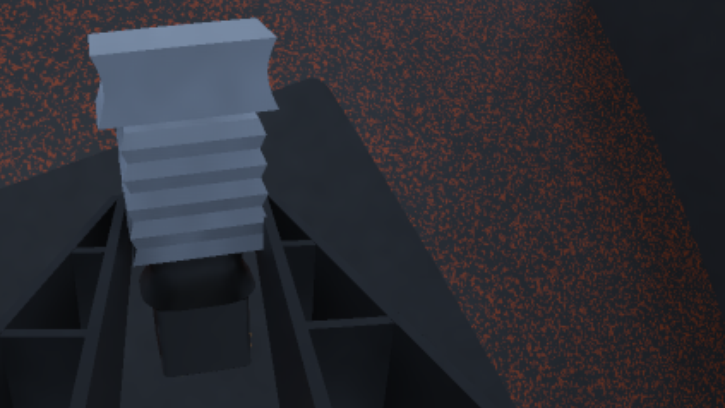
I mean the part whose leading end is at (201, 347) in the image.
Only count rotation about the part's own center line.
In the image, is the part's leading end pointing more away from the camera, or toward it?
Away

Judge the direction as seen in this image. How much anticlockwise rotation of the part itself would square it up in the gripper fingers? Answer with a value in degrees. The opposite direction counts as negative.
-7
